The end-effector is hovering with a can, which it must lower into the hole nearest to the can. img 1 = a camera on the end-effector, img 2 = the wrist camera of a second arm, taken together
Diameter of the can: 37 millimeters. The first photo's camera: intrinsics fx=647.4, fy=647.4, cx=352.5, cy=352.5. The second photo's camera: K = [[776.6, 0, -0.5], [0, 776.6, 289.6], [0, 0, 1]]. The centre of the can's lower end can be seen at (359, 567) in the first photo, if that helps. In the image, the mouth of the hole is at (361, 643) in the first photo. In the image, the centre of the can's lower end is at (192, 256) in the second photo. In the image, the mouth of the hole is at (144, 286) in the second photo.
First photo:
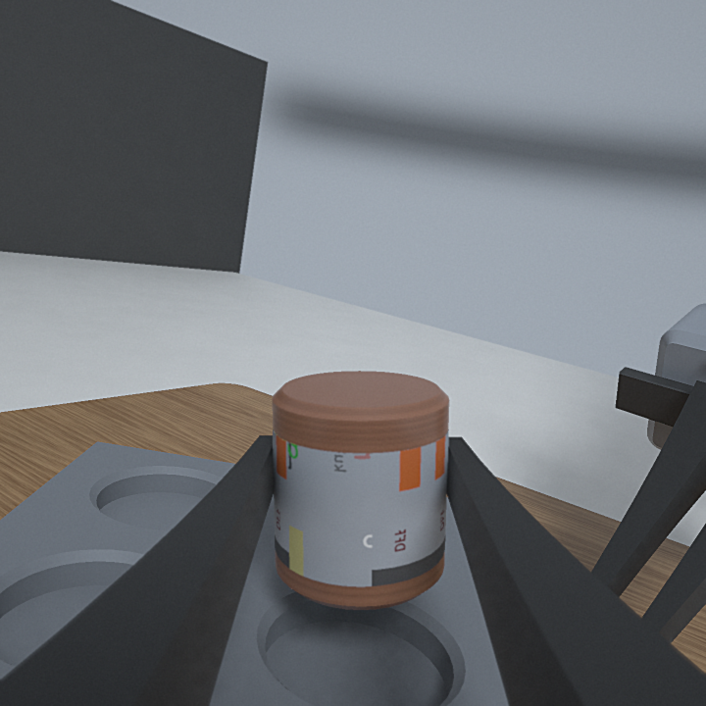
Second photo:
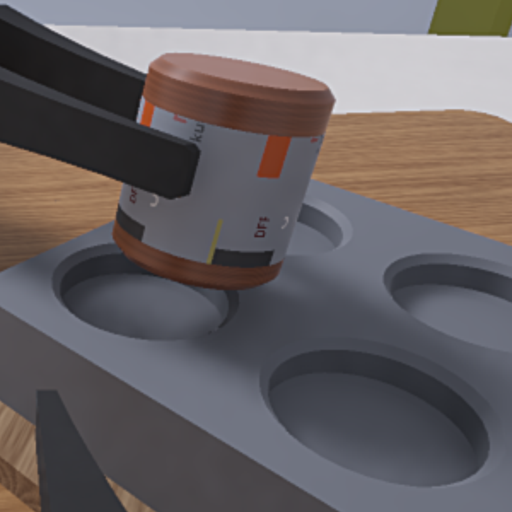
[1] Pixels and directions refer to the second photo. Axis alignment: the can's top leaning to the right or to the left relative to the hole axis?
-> Right
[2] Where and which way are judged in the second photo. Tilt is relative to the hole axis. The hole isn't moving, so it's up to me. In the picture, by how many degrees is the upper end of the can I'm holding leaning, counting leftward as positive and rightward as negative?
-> -5°
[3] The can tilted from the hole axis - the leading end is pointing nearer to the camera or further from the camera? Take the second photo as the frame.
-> Nearer
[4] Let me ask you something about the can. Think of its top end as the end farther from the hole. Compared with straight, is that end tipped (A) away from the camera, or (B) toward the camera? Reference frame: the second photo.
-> A
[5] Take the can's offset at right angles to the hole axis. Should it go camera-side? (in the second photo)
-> No.
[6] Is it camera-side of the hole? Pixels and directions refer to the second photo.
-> Yes.
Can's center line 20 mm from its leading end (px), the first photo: (360, 481)
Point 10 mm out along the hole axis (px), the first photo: (369, 600)
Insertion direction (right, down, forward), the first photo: [-0.16, 0.97, 0.18]
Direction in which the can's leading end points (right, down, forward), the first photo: [0.00, 0.98, 0.18]
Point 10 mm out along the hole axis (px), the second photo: (149, 249)
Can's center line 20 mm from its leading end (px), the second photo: (215, 170)
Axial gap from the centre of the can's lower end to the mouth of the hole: 11.5 mm
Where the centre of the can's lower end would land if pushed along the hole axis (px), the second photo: (184, 300)
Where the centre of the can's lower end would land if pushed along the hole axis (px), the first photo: (351, 614)
